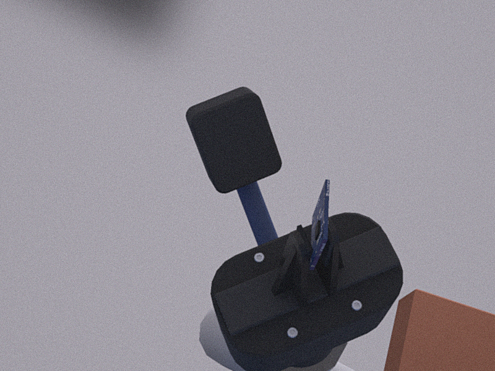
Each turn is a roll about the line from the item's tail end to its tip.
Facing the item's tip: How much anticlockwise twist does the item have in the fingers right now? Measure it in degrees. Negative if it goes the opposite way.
-27
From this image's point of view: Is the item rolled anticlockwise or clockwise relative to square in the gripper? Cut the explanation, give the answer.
Clockwise
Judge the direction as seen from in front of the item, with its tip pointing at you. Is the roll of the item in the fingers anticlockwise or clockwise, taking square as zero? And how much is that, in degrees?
Clockwise, 27°
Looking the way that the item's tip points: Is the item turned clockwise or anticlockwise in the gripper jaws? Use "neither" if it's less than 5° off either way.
Anticlockwise
